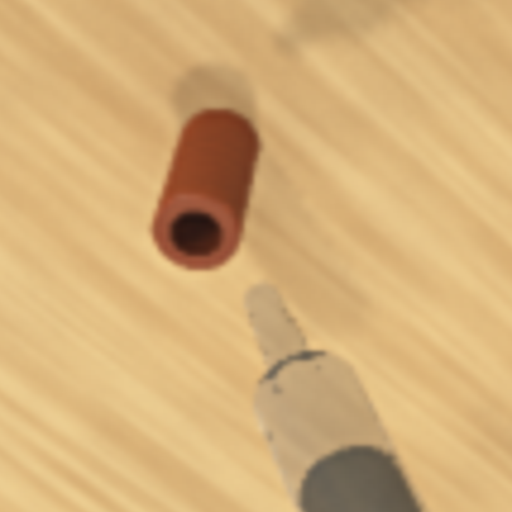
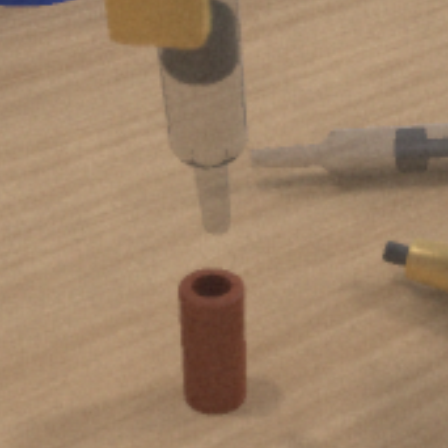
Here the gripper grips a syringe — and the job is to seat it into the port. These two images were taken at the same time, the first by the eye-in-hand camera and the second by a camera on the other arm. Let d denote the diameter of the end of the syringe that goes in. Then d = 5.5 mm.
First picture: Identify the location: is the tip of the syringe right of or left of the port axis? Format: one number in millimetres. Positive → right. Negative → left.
+9.6
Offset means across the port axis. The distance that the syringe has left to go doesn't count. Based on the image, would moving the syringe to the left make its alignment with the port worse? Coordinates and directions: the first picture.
No
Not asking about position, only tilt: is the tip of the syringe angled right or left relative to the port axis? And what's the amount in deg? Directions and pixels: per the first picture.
left, 18.4 degrees
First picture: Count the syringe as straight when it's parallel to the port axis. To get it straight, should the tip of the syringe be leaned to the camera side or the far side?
Lean it 5.4° to the camera side.
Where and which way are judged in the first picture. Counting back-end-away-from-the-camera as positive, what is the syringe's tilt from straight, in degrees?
-5.4 degrees
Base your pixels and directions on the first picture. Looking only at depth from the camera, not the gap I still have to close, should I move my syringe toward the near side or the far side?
Toward the far side.
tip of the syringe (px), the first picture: (261, 298)
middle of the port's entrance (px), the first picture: (196, 234)
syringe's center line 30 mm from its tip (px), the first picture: (332, 451)
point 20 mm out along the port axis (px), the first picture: (174, 320)
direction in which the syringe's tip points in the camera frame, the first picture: [-0.35, -0.52, 0.78]
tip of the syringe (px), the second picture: (216, 224)
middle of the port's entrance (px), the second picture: (211, 285)
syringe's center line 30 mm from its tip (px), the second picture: (203, 89)
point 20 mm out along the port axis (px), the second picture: (208, 188)
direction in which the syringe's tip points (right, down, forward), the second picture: [0.00, 0.50, 0.86]
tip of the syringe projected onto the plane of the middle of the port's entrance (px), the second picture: (219, 322)
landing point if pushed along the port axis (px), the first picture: (275, 214)
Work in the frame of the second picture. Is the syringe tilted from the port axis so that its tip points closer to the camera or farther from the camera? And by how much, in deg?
farther, 19.0 degrees
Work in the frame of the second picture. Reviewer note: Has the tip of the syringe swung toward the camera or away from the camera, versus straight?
The tip has swung 19.0° away from the camera.
